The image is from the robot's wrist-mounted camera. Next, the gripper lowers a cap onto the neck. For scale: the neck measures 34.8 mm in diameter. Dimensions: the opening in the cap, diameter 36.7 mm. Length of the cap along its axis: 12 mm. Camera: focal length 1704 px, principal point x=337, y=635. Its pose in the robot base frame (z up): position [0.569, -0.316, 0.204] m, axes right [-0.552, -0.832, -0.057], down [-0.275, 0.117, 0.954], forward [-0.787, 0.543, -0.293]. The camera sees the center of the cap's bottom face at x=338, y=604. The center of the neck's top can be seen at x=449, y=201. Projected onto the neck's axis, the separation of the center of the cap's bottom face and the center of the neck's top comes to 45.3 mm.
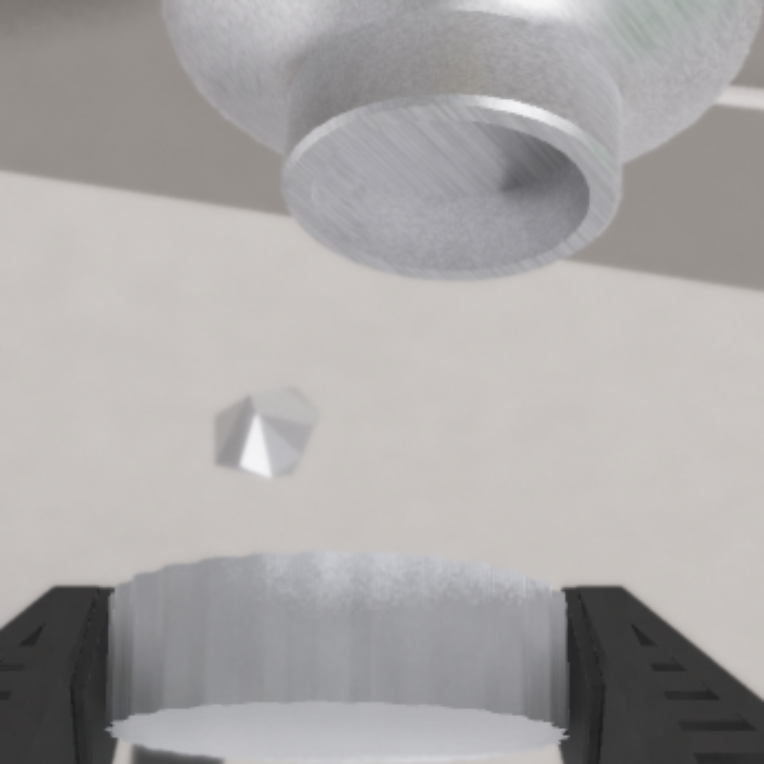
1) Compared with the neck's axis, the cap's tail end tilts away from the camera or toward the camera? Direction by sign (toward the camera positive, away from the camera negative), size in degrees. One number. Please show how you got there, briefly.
If it were straight, the cap would be seen about 72° from end-on
It's seen about 78° from end-on
Its tail end leans 78 - 72 = 6° away from the camera, so its leading end points toward the camera
=> -6
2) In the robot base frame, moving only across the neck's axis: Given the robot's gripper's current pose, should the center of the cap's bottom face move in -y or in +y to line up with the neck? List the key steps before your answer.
Move right ≈ 8.8 mm, along [-0.54, -0.84, 0.00]
Move away from the camera ≈ 3.4 mm, along [-0.84, 0.54, 0.00]
y: 8.8 × -0.84 + 3.4 × 0.54 = -5.6 mm
=> -y
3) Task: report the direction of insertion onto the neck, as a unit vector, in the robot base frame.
[0.00, 0.00, -1.00]
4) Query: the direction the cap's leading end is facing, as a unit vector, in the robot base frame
[0.11, -0.02, -0.99]
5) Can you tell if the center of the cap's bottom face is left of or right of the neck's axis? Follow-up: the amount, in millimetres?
Left, 8.8 mm
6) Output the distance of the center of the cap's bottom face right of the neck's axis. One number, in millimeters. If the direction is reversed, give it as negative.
-8.8
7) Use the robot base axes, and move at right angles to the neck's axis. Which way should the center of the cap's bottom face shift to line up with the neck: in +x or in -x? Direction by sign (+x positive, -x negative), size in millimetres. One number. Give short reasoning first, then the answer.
Move right ≈ 8.8 mm, along [-0.54, -0.84, 0.00]
Move away from the camera ≈ 3.4 mm, along [-0.84, 0.54, 0.00]
x: 8.8 × -0.54 + 3.4 × -0.84 = -7.6 mm
=> -7.6
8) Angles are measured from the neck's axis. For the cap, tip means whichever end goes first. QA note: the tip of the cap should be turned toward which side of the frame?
Right
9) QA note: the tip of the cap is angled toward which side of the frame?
Left
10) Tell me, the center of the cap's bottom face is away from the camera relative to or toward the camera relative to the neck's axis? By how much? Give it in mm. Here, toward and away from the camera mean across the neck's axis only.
Toward, 3.4 mm
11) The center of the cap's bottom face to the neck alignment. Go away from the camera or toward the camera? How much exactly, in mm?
Away, 3.4 mm
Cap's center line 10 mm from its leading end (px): x=337, y=711
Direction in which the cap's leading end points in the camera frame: [0.01, -0.98, 0.19]
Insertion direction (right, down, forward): [0.06, -0.95, 0.29]
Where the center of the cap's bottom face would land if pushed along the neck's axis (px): x=364, y=179
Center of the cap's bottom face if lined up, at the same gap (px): x=431, y=620
